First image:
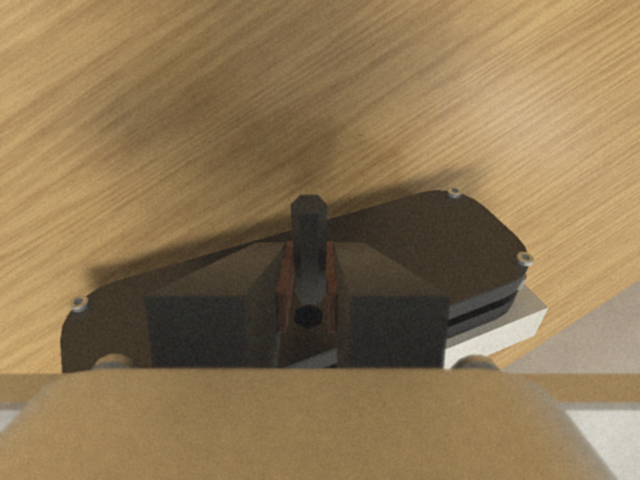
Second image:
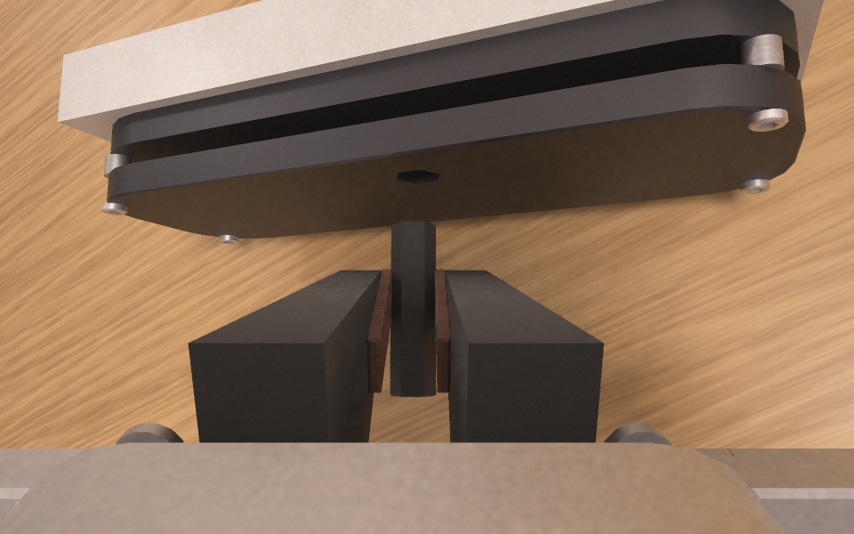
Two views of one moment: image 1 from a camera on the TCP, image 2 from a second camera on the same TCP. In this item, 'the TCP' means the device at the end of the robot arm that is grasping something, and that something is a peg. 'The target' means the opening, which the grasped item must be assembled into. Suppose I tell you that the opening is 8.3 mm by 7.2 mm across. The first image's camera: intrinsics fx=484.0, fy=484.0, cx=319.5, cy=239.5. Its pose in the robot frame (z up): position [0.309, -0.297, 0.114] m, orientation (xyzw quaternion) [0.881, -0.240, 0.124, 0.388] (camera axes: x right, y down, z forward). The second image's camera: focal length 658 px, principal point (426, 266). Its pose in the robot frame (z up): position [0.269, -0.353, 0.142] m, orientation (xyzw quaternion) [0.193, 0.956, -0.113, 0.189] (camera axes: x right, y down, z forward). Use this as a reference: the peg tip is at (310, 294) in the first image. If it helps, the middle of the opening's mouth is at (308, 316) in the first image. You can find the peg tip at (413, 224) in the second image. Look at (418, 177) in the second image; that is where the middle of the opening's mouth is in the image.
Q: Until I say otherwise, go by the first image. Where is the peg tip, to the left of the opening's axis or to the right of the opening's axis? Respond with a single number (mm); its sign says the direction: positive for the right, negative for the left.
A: 0.7

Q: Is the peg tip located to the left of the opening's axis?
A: no

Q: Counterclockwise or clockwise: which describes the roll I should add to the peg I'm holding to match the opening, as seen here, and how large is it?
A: Counterclockwise, 24°.

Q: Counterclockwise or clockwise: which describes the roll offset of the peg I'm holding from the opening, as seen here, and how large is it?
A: Clockwise, 24°.

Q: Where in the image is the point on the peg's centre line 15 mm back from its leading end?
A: (309, 251)

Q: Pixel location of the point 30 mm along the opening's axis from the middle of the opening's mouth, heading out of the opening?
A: (305, 230)

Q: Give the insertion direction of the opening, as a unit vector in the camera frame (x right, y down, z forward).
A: [0.00, 0.73, 0.68]

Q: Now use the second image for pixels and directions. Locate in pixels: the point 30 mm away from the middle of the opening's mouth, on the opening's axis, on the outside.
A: (417, 351)

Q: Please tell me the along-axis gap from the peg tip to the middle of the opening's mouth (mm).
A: 8.5

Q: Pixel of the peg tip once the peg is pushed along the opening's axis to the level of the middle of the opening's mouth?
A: (413, 176)

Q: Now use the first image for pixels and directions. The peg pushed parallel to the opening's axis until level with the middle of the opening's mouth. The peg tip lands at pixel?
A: (311, 316)
